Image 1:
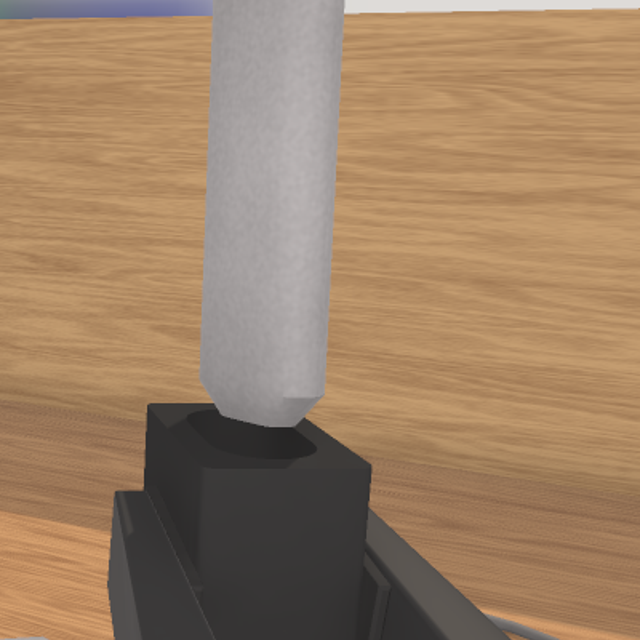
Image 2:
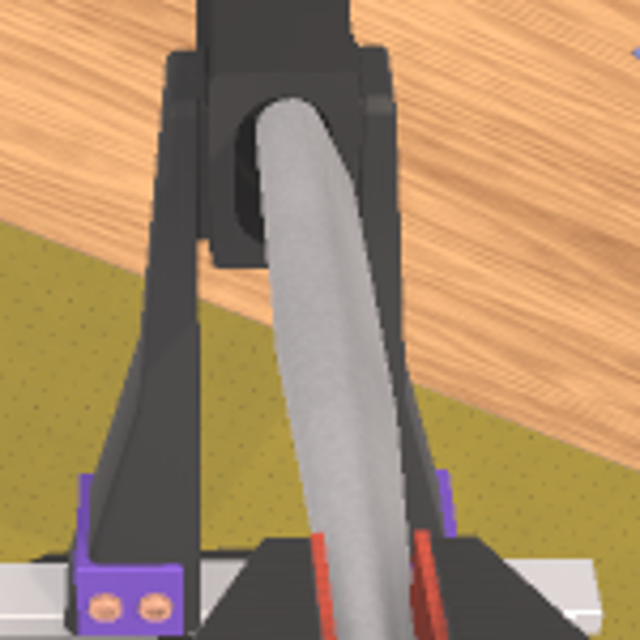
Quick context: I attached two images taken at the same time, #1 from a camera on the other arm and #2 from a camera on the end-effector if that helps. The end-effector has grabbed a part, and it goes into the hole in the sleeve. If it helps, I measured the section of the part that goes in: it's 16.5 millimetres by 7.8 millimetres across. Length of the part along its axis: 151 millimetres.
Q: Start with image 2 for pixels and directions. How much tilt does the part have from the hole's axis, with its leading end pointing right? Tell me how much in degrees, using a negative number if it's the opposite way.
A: -1
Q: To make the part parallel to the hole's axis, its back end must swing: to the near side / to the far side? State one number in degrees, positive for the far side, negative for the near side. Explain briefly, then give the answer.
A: If it were straight, the part would be seen about 27° from end-on
It's seen about 23° from end-on
Its back end leans 27 - 23 = 4° to the near side, so its leading end points to the far side
Answer: 4
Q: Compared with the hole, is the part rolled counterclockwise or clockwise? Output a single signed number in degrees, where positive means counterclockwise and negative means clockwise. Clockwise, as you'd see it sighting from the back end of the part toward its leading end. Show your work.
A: Across its leading end, its midline runs from x=285, y=156 to x=320, y=139
Matched to the hole, that would run from x=283, y=148 to x=322, y=147
So it's rolled about 27° counterclockwise
Answer: 27
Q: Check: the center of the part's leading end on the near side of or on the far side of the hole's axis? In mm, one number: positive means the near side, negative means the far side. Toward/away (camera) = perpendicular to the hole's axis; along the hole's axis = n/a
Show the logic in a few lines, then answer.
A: Image 2: leading end at x=303, y=147, hole at x=283, y=174
Image 1: leading end at x=257, y=419, hole at x=248, y=432
Let g be the gap along the axis, d the offset away from image 2's camera, and s the offset to the right in image 2
s ≈ 2.7 mm
In image 2 it looks -2.8 mm out along the axis: 0.47 g + 0.88 d - 0.01 s = -2.8
In image 1 it looks 1.6 mm out along the axis: 0.96 g - 0.24 d + 0.11 s = 1.6
Solving: g = 0.5 mm, d = -3.4 mm
Answer: 3.4
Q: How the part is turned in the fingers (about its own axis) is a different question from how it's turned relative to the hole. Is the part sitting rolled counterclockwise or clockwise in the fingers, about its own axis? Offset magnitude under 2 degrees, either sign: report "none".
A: Counterclockwise
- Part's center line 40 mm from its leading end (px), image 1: x=272, y=73
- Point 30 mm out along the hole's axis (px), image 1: x=264, y=167
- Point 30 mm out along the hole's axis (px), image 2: x=294, y=304
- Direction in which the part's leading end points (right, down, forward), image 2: [0.04, -0.56, 0.83]
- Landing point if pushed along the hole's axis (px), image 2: x=302, y=145
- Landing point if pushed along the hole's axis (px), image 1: x=257, y=423
